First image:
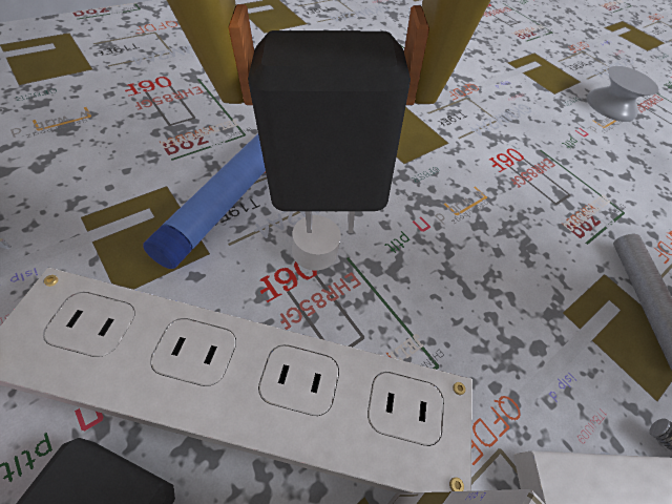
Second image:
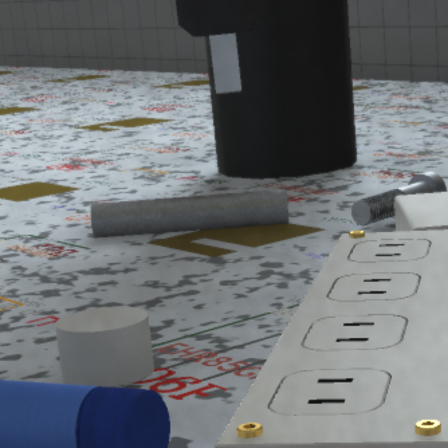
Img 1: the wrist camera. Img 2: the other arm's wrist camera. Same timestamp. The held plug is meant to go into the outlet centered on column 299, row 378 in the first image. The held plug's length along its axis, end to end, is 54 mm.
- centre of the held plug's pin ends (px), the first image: (330, 226)
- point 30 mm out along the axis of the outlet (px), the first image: (304, 353)
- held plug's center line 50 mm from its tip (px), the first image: (329, 68)
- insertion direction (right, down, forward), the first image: [-0.13, 0.55, 0.82]
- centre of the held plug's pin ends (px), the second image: (228, 87)
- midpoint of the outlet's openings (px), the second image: (374, 286)
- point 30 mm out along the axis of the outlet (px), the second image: (368, 170)
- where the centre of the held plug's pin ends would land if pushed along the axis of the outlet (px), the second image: (246, 292)
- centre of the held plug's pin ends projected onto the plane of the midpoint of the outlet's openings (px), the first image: (316, 300)

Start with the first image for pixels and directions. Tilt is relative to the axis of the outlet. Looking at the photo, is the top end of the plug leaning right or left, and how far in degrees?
Left, 7°

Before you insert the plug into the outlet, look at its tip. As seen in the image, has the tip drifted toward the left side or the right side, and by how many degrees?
The right side, 7 degrees

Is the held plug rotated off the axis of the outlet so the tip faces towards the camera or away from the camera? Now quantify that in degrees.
towards, 1°

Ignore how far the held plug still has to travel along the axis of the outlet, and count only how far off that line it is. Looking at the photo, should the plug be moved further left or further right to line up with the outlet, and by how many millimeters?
Further left, 1 mm

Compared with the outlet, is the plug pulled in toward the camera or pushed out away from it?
Pushed out

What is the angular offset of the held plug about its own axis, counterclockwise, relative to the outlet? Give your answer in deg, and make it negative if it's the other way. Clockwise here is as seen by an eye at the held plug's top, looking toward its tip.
+13

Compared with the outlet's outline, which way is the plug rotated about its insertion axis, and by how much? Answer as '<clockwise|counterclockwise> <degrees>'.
counterclockwise 13

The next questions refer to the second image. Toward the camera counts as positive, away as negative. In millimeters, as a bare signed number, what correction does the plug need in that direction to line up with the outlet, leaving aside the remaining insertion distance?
4

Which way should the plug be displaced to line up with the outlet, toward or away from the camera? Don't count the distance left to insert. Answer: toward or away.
toward

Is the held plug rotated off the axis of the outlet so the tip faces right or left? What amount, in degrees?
right, 1°

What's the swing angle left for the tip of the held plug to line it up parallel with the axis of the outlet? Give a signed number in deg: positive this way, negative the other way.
+1
